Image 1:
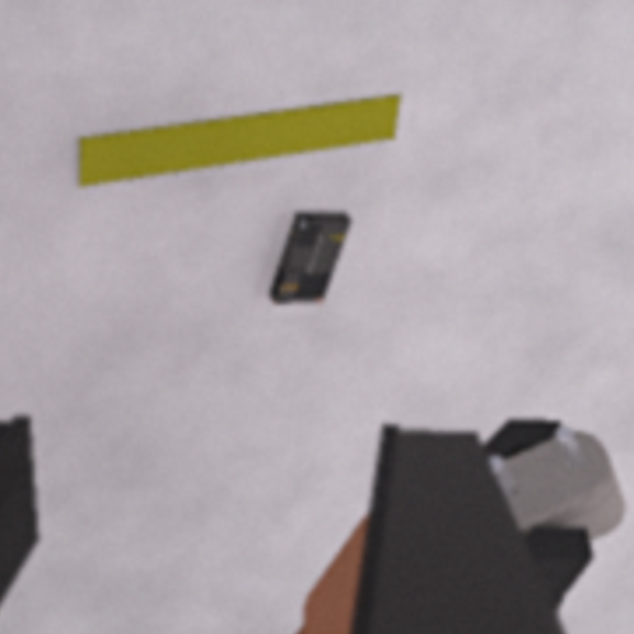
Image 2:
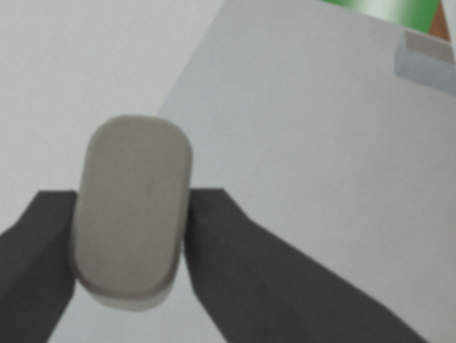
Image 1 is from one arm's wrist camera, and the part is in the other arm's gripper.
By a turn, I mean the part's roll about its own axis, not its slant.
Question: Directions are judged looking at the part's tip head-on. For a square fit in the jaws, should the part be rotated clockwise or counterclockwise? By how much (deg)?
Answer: Clockwise, 10°
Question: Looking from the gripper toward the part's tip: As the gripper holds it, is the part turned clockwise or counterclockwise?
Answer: Clockwise
